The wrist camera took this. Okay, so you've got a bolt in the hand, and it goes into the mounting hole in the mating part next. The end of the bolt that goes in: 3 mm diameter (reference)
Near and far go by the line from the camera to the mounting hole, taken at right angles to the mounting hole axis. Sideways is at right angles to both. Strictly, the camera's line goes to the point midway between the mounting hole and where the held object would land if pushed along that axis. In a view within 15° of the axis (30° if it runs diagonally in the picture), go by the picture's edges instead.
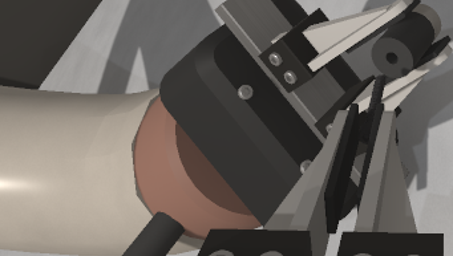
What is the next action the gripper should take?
Tilt the bolt's back end 14° left and 12° away from the camera, pivoting on its tip. Shift the bolt 1.4 mm left and 1.9 mm towards the camera. Then slide it straight in.
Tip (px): [380, 79]
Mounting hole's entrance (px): [391, 58]
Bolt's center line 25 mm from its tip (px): [368, 133]
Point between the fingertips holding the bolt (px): [368, 119]
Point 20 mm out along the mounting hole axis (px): [360, 95]
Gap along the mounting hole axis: 7.9 mm
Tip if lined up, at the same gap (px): [380, 71]
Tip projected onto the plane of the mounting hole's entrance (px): [392, 65]
